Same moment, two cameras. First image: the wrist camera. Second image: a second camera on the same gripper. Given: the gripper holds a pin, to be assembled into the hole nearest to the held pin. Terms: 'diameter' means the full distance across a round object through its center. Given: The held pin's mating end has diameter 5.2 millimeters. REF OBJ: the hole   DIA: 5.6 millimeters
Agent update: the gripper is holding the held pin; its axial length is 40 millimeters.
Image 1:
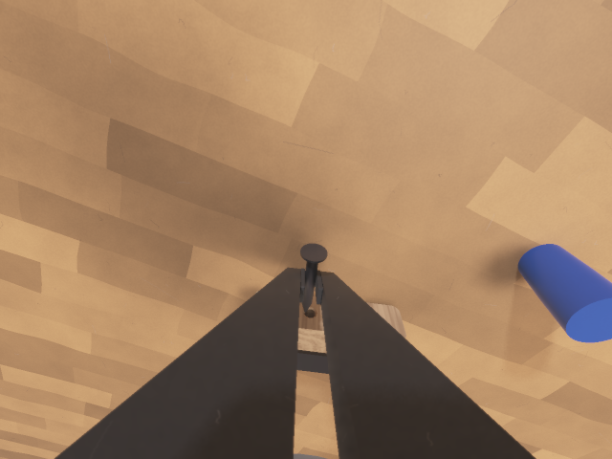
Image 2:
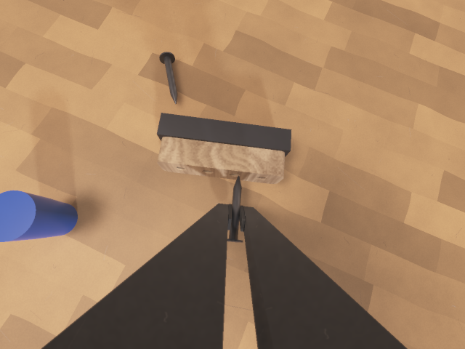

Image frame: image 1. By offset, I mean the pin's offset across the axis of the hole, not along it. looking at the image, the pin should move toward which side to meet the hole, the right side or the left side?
the right side
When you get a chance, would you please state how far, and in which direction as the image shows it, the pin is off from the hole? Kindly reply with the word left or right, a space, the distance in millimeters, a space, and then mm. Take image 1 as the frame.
left 2.5 mm
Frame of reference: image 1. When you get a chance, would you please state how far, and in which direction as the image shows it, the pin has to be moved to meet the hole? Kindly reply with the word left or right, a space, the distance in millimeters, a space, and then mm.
right 2.5 mm
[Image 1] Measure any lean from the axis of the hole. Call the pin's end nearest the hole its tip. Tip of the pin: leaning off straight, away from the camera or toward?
Away
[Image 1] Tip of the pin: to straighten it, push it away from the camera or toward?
Toward
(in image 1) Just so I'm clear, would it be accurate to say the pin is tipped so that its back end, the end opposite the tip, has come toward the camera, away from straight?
Yes
